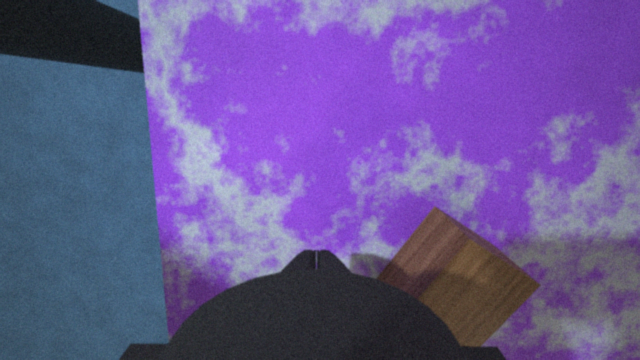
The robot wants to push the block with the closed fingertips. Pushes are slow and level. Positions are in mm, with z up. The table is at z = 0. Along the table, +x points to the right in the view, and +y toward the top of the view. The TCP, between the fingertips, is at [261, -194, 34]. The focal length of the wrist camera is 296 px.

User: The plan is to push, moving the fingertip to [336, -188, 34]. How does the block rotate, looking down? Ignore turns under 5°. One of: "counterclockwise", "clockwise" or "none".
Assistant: clockwise
